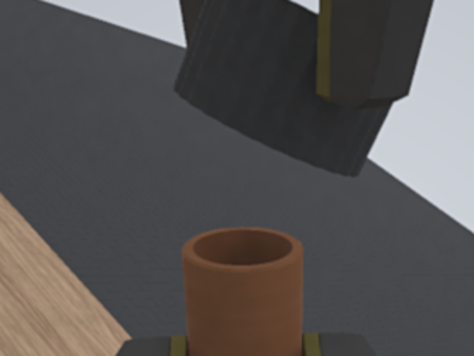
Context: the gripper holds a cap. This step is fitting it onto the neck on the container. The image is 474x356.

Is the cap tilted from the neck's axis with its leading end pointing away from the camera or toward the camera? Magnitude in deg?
toward, 4 degrees
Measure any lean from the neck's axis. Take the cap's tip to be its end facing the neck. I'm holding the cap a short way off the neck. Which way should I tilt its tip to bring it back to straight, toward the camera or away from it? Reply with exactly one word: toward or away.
away
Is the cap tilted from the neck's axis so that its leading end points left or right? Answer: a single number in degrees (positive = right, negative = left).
-24
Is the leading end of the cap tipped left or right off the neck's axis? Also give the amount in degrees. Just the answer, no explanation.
left, 24 degrees
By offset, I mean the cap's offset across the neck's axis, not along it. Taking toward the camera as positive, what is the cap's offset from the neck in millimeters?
7.8 mm
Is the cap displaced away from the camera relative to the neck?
No
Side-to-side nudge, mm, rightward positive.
-3.1 mm
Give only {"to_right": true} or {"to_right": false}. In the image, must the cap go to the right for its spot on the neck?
{"to_right": false}
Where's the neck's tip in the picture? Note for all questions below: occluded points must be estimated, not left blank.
(242, 246)
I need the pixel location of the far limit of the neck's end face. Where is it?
(243, 226)
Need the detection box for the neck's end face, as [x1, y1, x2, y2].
[181, 226, 303, 270]
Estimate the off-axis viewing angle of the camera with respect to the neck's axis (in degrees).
69 degrees
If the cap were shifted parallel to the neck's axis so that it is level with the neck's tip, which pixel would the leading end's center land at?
(269, 270)
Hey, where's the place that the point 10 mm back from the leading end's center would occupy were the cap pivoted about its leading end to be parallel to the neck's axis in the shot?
(267, 25)
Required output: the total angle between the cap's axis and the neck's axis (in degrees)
24 degrees
